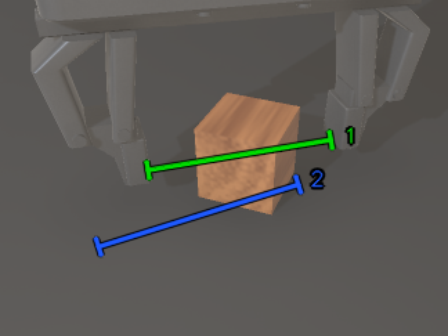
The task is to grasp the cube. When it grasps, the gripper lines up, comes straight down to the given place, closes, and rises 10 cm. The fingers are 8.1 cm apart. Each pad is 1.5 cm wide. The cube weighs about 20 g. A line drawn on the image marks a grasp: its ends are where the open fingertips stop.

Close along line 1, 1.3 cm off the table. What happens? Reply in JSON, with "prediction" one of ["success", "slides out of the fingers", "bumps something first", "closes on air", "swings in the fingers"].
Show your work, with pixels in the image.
Open fingertips: [148, 170] and [330, 139]
Way in: clear.
The fingers overlap it by 1.9 cm from their tips.
Width at the pads: 4.4 cm
Once gripped, the pads press on it head-on.
Weight: about 20 g
Center of mass: [248, 152], 0.4 cm horizontally from the middle of where it's gripped
The pads can hold that.
Answer: {"prediction": "success"}
